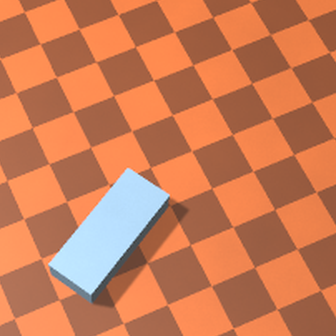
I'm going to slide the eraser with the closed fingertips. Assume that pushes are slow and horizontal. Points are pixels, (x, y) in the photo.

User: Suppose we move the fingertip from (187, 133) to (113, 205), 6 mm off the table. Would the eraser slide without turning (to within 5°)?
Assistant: No.
